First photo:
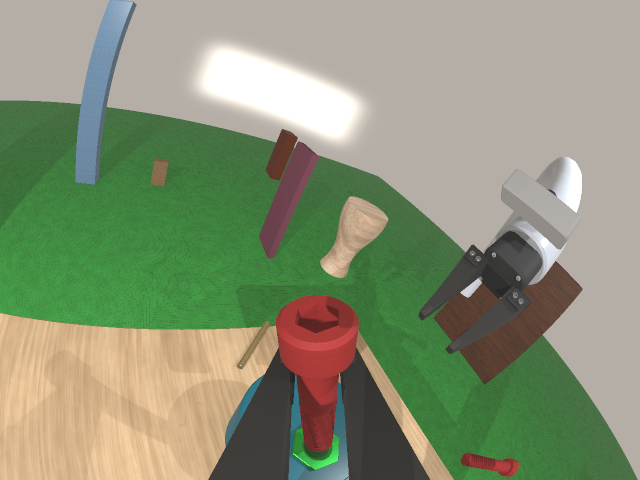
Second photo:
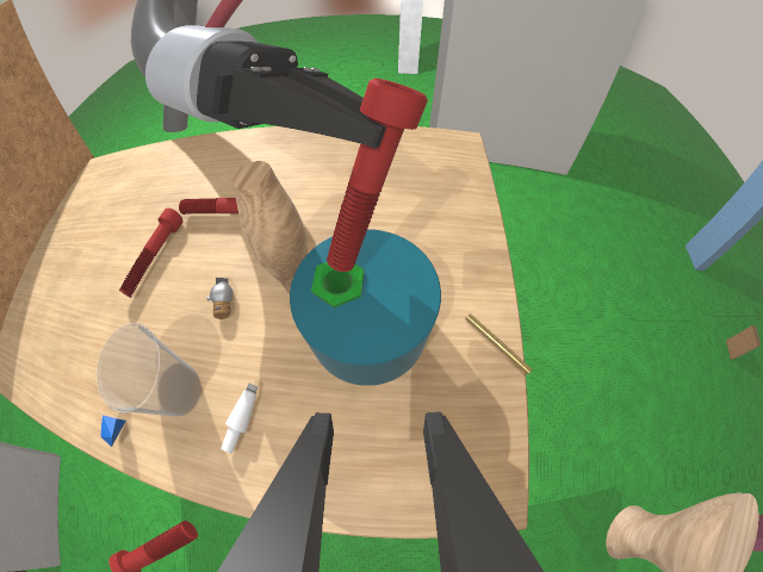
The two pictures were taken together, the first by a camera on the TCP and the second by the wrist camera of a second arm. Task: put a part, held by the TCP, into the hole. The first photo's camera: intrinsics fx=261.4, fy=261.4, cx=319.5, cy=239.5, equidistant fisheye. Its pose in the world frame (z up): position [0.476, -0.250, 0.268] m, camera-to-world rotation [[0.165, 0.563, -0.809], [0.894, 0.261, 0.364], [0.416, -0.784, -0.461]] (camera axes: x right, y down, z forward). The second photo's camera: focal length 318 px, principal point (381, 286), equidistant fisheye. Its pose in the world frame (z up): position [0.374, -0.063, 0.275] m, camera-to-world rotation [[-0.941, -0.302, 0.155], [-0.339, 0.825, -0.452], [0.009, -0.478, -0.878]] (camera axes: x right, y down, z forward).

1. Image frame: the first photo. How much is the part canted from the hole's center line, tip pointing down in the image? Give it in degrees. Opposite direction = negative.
6
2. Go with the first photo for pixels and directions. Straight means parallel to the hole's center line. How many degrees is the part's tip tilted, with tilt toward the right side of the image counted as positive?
24°
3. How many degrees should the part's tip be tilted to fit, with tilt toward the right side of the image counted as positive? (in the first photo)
-24°
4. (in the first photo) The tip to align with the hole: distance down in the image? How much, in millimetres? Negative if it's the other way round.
0
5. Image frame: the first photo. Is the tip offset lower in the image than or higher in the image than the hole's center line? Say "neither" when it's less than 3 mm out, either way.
neither
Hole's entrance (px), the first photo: (317, 445)
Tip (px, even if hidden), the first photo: (318, 440)
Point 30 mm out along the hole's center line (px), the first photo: (336, 436)
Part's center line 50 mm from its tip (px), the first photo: (317, 408)
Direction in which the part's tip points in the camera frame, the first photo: [0.00, 0.91, 0.41]
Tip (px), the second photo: (340, 262)
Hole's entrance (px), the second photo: (337, 279)
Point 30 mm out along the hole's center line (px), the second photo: (332, 255)
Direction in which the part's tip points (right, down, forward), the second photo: [-0.31, 0.70, 0.65]
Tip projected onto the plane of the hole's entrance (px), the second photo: (342, 273)
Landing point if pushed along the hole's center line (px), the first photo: (310, 444)
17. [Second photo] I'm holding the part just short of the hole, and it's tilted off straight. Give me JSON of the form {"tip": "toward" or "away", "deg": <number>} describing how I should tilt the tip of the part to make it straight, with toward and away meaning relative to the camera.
{"tip": "away", "deg": 14}
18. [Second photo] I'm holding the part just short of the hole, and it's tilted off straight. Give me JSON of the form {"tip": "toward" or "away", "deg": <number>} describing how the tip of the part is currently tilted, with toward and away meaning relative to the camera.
{"tip": "toward", "deg": 14}
